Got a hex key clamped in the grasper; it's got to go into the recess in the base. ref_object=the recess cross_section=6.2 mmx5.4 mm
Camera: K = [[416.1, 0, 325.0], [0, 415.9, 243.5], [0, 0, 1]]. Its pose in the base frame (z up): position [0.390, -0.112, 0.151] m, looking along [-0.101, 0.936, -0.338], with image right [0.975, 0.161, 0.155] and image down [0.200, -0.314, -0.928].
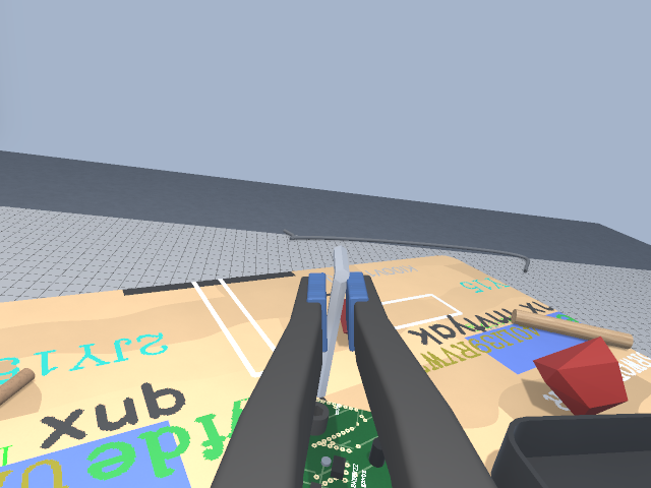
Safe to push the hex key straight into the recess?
No. Roll the hex key 10° clockwise, as seen from its top. Then slide it straight in.

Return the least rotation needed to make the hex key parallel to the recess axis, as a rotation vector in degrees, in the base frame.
[-2, 0, 0]

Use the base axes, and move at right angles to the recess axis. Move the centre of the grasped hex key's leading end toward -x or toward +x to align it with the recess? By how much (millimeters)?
0.2 mm +x

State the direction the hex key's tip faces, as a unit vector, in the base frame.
[0.00, 0.03, -1.00]

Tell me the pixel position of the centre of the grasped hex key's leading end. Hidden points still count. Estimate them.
(319, 393)

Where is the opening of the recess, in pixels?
(316, 410)

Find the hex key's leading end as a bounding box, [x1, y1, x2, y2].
[313, 388, 325, 398]

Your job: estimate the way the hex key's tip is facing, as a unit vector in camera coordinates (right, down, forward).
[-0.15, 0.92, 0.36]

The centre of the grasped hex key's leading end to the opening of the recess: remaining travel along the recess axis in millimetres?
8.6 mm

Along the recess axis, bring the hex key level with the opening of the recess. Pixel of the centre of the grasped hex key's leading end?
(316, 410)

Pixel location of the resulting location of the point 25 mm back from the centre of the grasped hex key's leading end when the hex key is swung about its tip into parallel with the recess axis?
(329, 340)

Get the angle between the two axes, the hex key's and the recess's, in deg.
2
